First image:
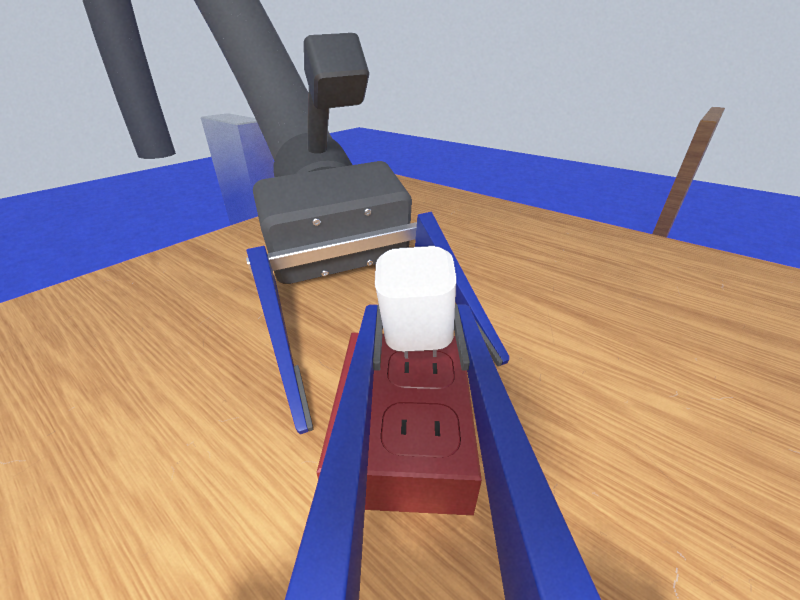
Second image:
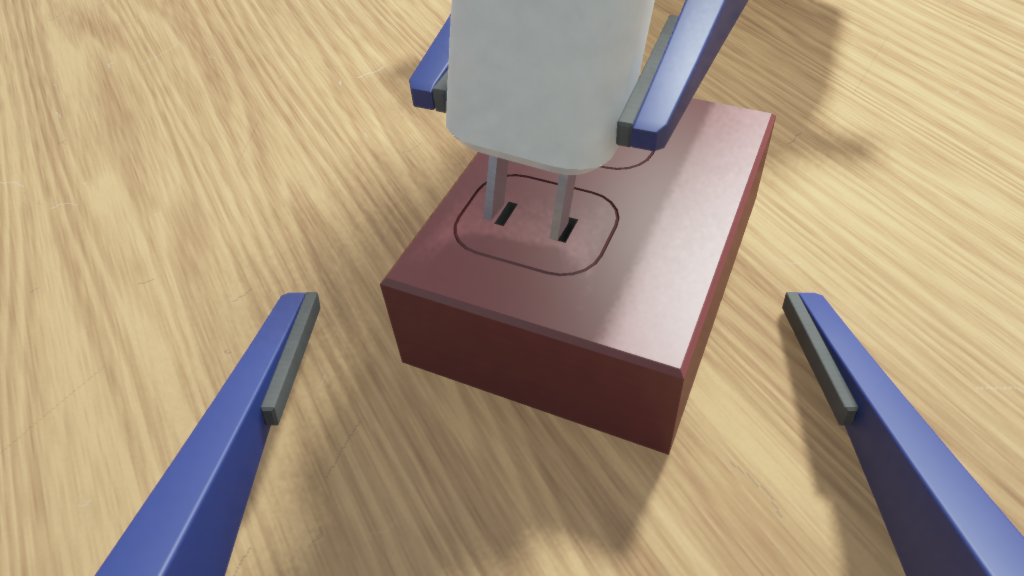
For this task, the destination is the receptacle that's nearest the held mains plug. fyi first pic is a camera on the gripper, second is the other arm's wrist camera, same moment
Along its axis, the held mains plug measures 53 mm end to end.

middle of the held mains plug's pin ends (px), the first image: (420, 352)
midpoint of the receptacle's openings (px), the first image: (420, 368)
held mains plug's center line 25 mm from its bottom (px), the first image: (418, 317)
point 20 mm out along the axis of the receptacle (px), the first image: (422, 333)
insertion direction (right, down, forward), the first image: [0.00, 0.82, 0.57]
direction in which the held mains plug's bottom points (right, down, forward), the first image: [0.08, 0.67, 0.73]
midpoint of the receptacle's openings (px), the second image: (536, 221)
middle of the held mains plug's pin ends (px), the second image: (525, 222)
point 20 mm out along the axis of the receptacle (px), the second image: (532, 136)
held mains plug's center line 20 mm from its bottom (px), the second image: (539, 121)
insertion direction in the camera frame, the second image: [0.05, 0.67, 0.74]
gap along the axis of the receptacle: 4.6 mm
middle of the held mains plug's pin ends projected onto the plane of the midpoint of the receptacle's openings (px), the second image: (526, 240)
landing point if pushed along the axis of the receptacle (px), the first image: (420, 359)
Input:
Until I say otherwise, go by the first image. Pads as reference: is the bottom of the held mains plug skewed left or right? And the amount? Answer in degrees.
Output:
5° right
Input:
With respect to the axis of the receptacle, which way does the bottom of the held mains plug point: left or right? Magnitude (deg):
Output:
4° right
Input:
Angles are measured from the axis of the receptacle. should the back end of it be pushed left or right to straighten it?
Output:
right
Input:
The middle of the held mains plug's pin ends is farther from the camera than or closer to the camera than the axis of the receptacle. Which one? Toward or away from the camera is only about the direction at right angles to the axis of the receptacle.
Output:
farther
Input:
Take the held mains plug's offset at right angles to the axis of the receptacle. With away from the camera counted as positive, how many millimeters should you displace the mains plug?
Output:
-5.3 mm
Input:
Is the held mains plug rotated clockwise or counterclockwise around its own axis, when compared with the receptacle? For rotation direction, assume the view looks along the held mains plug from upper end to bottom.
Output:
counterclockwise
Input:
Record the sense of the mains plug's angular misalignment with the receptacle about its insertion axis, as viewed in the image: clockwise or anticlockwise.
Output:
anticlockwise
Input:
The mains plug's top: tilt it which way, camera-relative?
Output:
Away from the camera.
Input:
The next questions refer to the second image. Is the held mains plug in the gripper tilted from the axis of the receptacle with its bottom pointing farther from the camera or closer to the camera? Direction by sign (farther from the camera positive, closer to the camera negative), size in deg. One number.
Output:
-10
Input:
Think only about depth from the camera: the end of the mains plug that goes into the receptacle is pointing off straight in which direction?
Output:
Toward the camera
